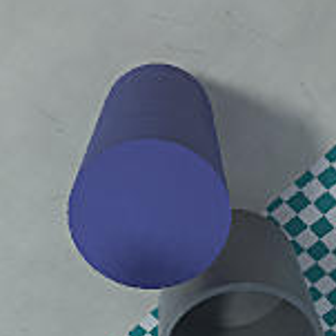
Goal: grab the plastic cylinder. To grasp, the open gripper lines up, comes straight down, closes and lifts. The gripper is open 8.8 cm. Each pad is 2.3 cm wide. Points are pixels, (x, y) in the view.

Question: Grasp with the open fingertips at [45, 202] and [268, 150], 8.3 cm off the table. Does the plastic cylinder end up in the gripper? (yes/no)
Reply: yes
